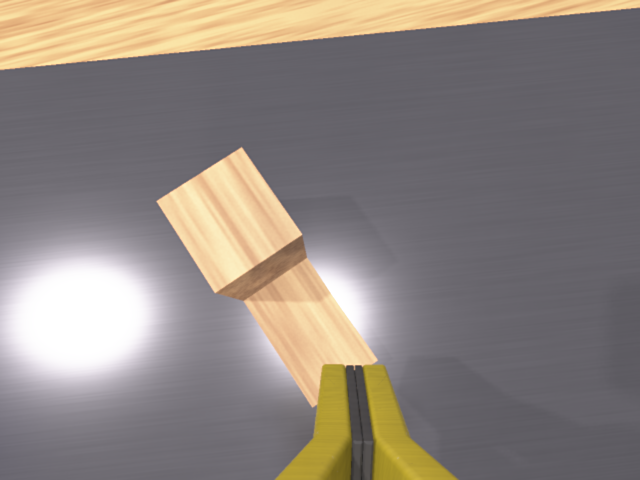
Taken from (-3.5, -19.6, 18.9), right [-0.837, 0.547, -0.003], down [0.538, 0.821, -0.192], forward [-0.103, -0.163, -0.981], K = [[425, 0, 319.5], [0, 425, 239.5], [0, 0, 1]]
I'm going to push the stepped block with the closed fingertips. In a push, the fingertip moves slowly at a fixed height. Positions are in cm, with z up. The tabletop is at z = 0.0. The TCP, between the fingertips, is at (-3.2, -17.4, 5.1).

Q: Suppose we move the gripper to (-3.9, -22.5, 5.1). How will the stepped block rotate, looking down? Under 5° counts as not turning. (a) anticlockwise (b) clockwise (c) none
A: a

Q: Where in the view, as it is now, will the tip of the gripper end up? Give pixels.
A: (283, 239)

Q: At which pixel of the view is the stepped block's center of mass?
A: (261, 259)

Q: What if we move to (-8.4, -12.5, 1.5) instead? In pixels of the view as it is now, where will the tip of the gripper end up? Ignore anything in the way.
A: (527, 408)

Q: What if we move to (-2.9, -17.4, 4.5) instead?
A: (343, 391)

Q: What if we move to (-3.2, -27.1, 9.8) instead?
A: (138, 58)

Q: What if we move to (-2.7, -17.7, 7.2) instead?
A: (332, 400)

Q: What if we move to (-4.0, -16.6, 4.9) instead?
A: (386, 395)

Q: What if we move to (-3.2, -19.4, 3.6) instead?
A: (318, 331)
